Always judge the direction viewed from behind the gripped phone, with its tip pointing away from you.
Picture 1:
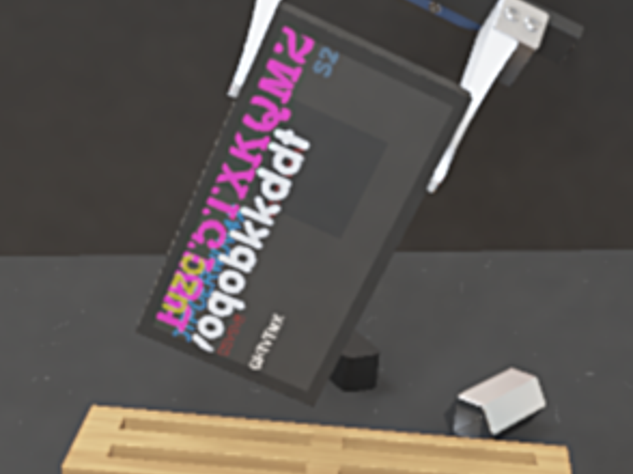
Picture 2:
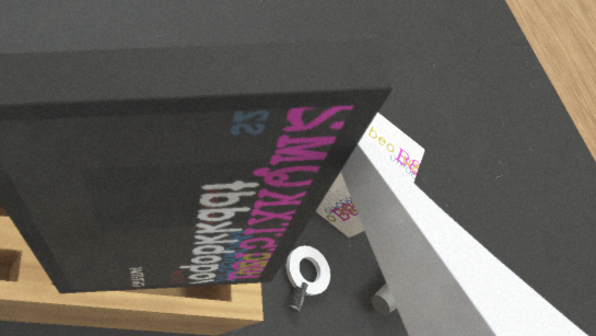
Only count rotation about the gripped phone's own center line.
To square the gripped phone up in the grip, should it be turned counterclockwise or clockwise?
clockwise

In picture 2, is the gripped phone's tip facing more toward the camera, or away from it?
away
